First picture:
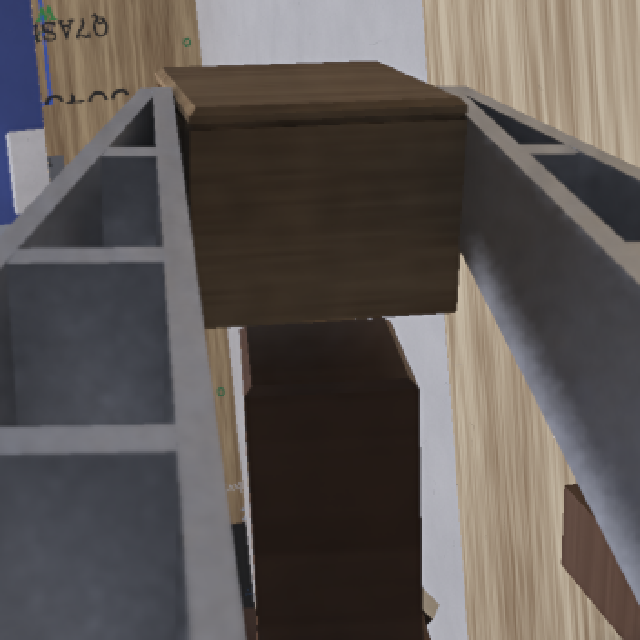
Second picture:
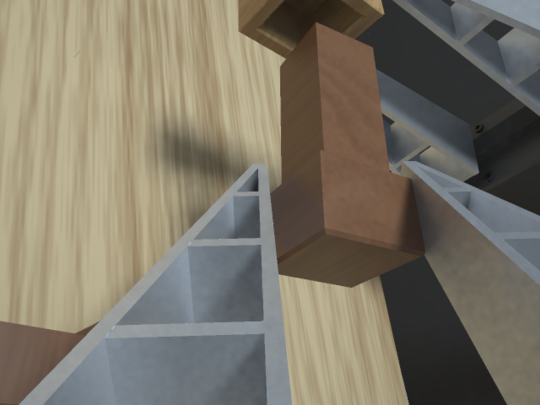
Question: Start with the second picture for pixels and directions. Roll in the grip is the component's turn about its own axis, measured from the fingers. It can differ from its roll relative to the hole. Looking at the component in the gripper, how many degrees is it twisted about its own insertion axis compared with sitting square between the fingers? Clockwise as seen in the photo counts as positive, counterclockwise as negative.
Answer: 28°

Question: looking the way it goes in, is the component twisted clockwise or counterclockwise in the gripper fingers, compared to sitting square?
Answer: clockwise

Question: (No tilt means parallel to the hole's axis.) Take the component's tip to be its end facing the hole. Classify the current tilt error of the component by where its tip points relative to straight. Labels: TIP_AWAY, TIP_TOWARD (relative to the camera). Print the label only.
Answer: TIP_TOWARD

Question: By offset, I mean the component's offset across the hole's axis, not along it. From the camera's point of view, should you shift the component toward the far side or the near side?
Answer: The near side

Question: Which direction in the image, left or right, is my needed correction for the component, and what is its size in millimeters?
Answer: Left, 3.6 mm

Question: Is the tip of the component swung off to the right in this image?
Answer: Yes.

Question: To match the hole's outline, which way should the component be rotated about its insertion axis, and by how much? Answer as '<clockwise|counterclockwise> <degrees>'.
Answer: clockwise 9

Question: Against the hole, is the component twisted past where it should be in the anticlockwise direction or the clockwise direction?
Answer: anticlockwise

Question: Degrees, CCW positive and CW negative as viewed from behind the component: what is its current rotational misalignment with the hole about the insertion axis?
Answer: 9°
